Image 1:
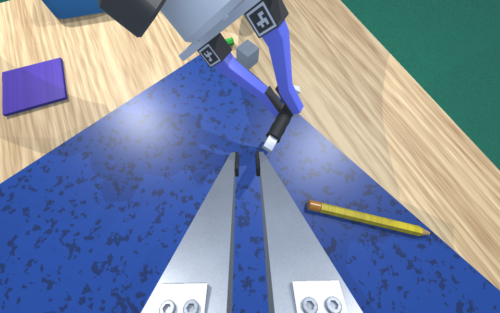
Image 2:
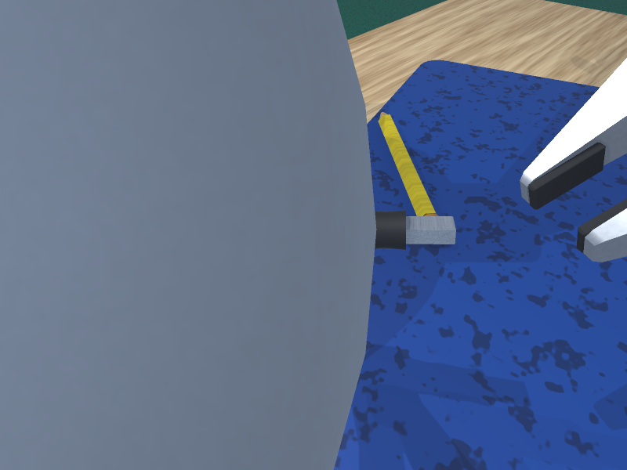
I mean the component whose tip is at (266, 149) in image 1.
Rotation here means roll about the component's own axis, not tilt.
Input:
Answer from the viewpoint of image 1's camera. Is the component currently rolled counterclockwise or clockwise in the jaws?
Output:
counterclockwise
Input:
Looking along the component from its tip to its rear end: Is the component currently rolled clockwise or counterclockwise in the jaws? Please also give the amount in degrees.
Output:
counterclockwise, 28°
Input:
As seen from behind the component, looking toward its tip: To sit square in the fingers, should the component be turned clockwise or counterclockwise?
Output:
counterclockwise
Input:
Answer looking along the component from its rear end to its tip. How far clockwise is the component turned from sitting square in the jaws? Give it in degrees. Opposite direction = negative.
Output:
28
